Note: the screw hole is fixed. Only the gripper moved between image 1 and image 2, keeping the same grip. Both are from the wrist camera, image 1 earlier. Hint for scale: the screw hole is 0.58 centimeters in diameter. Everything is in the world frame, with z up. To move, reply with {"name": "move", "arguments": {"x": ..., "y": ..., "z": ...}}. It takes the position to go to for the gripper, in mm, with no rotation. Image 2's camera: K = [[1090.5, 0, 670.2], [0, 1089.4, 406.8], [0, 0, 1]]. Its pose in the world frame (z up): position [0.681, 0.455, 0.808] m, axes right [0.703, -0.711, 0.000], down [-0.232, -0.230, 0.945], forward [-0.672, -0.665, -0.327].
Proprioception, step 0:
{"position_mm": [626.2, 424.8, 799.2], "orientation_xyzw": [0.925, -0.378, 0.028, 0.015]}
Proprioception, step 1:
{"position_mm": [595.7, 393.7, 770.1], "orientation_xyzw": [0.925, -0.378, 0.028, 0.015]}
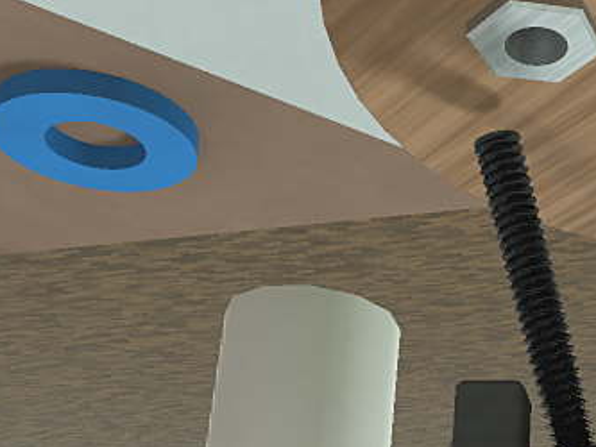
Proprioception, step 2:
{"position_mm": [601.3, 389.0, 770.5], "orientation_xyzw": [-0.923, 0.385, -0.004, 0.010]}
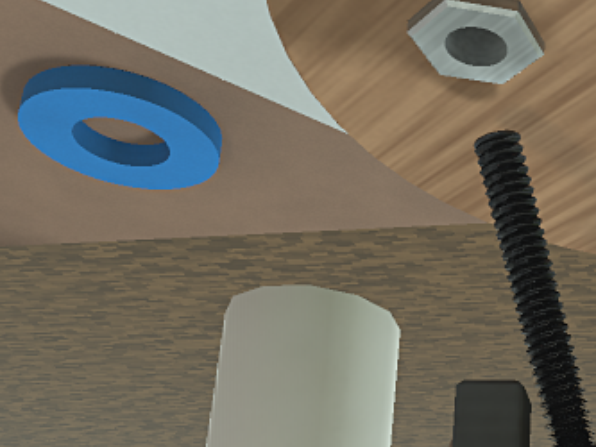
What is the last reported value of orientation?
[-0.923, 0.385, -0.004, 0.010]
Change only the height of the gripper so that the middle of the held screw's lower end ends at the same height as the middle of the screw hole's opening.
{"name": "move", "arguments": {"x": 601.3, "y": 389.0, "z": 767.7}}
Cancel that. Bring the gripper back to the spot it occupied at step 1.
{"name": "move", "arguments": {"x": 595.7, "y": 393.7, "z": 770.1}}
